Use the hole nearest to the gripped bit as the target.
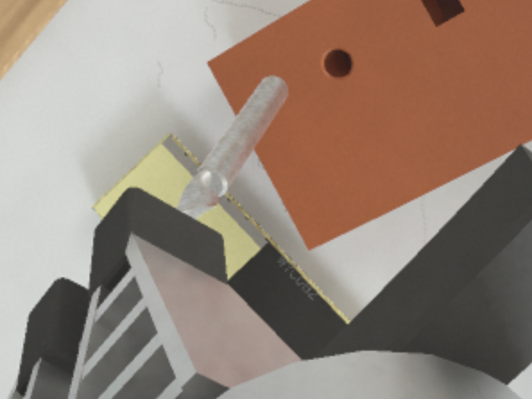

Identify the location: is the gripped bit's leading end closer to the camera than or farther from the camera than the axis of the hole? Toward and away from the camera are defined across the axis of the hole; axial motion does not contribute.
Farther

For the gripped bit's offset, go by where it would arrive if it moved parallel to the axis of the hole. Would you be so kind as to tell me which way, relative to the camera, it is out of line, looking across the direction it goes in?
Away from the camera

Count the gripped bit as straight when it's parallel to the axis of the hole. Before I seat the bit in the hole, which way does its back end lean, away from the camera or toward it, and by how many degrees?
Away from the camera, by 7.9 degrees.

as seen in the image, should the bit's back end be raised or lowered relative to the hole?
it should be raised.

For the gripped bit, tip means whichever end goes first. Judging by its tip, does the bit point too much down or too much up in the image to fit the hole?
up
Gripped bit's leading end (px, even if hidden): (275, 88)
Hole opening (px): (337, 63)
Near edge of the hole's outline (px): (350, 58)
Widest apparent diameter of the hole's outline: 29 px
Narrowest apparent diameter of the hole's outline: 28 px
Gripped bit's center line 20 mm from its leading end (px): (237, 143)
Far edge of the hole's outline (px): (324, 68)
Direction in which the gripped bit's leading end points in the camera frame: [0.40, -0.50, 0.77]
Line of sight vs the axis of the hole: 15.6°
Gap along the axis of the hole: 28 mm
